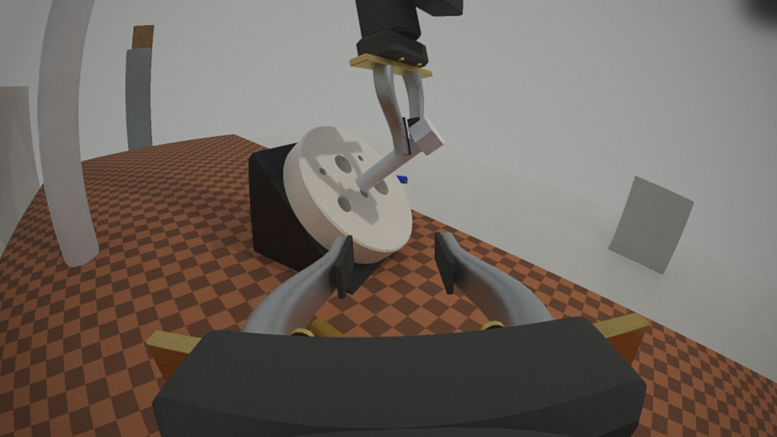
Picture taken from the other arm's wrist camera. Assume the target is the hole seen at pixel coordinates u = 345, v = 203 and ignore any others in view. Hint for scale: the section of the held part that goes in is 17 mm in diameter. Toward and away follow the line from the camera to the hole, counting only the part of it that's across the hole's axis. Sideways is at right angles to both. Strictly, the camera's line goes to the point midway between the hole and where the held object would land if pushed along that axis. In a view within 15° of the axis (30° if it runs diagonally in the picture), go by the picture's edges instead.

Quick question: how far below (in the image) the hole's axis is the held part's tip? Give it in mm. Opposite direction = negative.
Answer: -4.4

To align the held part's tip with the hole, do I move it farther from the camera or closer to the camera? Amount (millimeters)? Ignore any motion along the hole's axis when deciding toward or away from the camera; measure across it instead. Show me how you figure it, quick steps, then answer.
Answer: Leading end at (361, 185), hole at (345, 203)
Gap along the axis ≈ 15.1 mm
Pushed straight in, it lands at (351, 193)
Its miss has a component of 11.3 px farther from the camera
Scale that way ≈ 0.57 px/mm
Offset = 11.3 / 0.57 = 19.8 mm
=> 19.8 mm closer

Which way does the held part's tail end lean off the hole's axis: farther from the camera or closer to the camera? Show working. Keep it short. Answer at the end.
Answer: If it were straight, the held part would be seen about 59° from end-on
It's seen about 67° from end-on
Its tail end leans 67 - 59 = 8° farther from the camera, so its leading end points closer to the camera
=> Farther

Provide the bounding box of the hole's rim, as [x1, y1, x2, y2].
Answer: [338, 196, 352, 211]

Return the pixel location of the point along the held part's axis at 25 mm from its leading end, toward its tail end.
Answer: (380, 170)

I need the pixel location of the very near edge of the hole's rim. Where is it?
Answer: (341, 207)

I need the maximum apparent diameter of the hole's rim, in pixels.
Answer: 18

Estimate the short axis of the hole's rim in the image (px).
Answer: 10

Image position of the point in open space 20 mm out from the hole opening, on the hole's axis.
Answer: (359, 192)

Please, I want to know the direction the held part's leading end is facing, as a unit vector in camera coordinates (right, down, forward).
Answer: [-0.77, 0.51, 0.39]

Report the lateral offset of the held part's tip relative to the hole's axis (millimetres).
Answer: 20.1
